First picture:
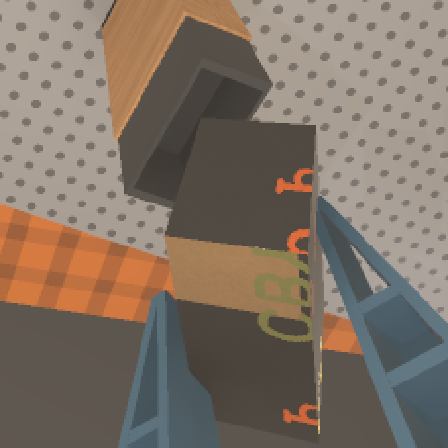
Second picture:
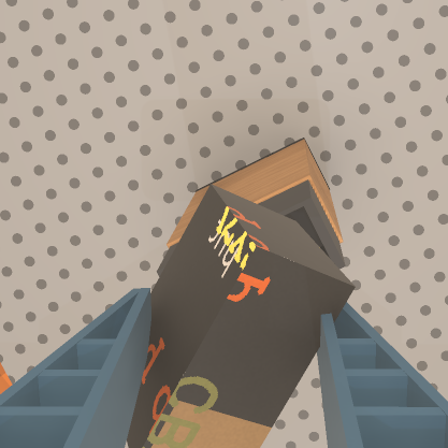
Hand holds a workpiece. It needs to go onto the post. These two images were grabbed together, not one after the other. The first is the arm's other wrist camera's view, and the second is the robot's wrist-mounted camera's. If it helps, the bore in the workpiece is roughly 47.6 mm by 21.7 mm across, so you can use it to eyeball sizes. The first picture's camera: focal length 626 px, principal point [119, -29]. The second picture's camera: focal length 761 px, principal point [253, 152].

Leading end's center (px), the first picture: [265, 209]
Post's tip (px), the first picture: [196, 140]
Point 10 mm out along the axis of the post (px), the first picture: [204, 164]
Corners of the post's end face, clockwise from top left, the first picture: [202, 57], [273, 84], [191, 215], [124, 194]
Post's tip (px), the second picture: [250, 269]
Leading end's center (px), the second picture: [203, 293]
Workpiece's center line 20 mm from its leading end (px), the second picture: [226, 339]
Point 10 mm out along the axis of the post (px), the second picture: [248, 280]
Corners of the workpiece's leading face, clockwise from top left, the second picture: [210, 183], [295, 220], [196, 393], [109, 367]
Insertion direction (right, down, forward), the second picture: [0.04, -0.16, 0.99]
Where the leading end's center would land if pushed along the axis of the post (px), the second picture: [215, 255]
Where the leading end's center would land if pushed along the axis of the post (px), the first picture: [233, 129]
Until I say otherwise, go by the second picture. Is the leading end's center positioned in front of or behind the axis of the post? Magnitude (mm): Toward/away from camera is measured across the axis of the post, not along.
In front, 1 mm
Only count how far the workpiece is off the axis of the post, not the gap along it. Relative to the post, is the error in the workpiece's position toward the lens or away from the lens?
Toward the lens
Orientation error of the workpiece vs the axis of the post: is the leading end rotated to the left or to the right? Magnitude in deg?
Left, 22°
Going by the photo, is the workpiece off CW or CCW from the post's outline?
It's off 34° CCW.
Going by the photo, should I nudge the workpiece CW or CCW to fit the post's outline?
Nudge it 34° CW.
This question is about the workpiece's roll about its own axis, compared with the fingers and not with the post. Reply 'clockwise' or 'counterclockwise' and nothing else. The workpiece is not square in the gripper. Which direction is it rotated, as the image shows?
clockwise
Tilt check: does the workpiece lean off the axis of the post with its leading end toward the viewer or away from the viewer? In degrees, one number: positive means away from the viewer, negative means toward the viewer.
-5
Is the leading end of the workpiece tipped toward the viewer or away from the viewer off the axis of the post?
Toward
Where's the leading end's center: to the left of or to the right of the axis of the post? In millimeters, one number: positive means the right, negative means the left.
-10
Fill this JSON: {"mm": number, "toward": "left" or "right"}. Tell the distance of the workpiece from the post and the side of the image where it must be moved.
{"mm": 10, "toward": "right"}
